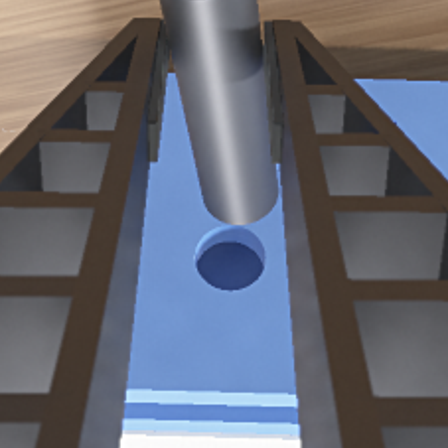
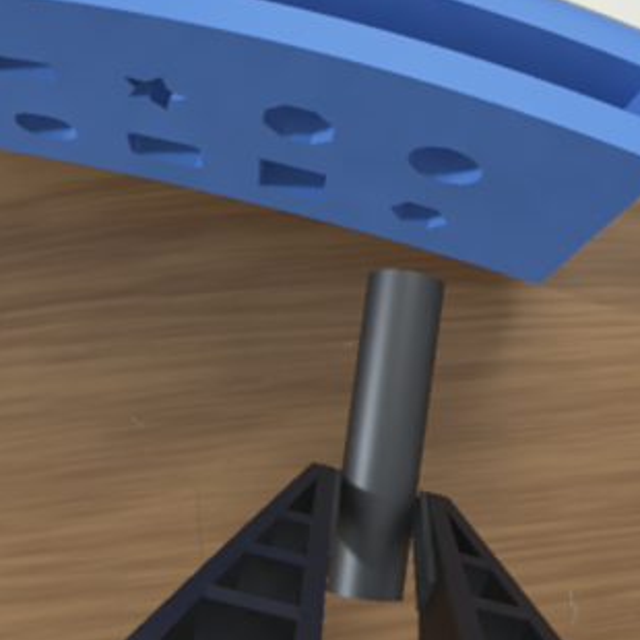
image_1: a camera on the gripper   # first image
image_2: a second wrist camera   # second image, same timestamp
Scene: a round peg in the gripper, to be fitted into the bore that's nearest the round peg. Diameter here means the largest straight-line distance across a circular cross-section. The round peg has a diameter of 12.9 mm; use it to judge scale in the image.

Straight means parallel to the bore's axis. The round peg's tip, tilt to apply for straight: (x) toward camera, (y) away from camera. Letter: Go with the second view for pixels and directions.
y
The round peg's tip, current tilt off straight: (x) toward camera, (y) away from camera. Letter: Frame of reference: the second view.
x
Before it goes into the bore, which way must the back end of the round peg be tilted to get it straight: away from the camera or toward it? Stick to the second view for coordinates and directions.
The back end must be tilted 5° toward the camera.
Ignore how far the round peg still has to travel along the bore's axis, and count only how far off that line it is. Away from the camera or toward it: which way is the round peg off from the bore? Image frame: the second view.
away
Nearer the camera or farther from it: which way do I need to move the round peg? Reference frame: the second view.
Nearer the camera.
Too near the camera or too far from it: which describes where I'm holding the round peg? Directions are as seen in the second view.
Too far from it.
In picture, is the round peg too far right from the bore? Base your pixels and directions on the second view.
No
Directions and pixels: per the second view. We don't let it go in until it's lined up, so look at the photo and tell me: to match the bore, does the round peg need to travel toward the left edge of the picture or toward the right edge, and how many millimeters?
Toward the right edge, 1 mm
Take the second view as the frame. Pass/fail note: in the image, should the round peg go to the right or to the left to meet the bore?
To the right
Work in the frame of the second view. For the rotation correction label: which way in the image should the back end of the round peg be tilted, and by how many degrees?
Left, 6°
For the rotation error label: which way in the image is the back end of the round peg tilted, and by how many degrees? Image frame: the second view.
Right, 6°
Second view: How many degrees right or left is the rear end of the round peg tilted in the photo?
6° right.
